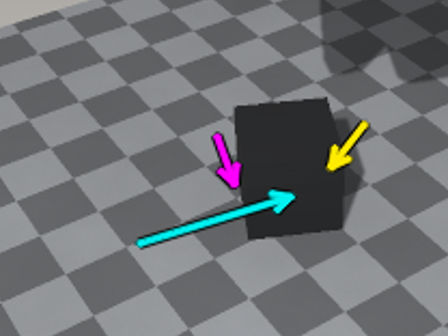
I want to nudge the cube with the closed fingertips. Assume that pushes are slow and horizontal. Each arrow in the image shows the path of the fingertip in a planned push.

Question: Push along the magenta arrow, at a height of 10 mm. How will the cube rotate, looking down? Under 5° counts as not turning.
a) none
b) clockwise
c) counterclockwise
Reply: c
